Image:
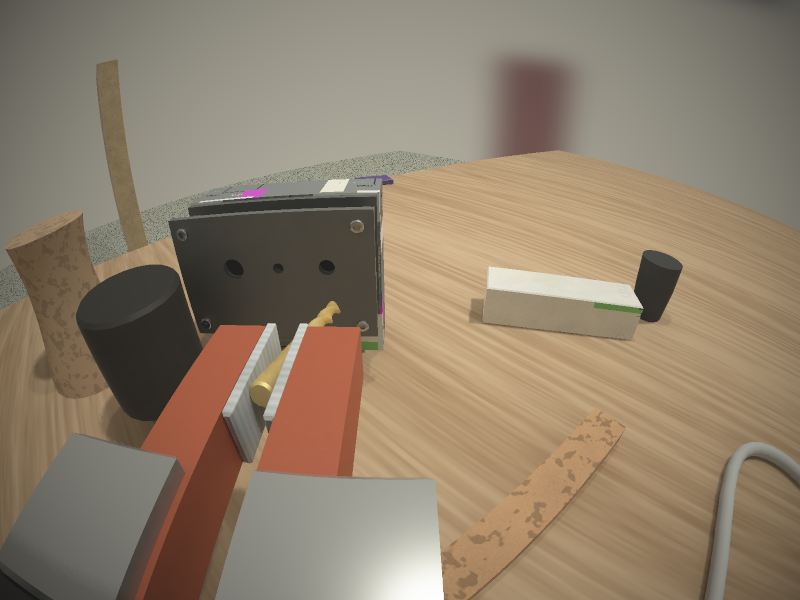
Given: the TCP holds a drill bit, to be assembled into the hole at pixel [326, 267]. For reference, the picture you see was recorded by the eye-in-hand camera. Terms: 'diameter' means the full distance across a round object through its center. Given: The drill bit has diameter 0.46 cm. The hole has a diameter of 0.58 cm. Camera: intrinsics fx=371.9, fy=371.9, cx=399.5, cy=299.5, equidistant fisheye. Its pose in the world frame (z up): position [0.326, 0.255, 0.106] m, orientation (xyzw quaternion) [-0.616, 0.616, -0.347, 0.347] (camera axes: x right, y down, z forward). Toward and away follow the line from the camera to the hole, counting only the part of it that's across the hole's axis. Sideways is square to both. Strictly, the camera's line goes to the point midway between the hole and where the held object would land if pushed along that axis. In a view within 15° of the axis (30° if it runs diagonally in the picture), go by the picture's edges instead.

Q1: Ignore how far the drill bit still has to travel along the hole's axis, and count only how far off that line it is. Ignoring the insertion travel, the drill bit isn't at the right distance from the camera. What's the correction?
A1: Bring it closer to the camera.
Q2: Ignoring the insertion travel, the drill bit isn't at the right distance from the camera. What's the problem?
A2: It's too far from the camera.
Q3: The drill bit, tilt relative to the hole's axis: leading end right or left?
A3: right
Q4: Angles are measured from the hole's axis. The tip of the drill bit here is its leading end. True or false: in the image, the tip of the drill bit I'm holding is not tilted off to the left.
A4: True
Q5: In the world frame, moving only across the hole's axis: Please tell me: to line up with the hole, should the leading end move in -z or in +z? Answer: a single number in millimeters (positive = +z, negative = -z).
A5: 5
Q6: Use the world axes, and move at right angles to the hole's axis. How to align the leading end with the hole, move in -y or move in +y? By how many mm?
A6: 5 mm +y
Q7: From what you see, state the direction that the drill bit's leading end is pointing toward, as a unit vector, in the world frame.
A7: [0.94, -0.03, -0.33]
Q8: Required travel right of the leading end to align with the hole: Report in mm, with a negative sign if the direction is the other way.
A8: -7
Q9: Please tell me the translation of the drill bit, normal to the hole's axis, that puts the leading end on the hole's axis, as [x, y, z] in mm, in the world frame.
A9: [0.0, 5.0, 5.4]
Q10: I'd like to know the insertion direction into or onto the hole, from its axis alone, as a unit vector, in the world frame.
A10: [1.00, 0.00, 0.00]
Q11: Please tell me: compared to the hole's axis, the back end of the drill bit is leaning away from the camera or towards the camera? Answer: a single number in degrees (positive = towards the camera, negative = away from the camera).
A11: 18
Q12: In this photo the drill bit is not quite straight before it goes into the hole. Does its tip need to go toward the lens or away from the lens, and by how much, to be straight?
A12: Toward the lens, 18°
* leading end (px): [334, 307]
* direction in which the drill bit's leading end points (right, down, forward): [0.03, -0.21, 0.98]
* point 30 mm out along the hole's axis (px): [308, 316]
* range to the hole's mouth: 12.9 cm
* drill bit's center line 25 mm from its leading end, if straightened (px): [321, 359]
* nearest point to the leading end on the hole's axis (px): [317, 292]
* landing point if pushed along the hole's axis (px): [342, 281]
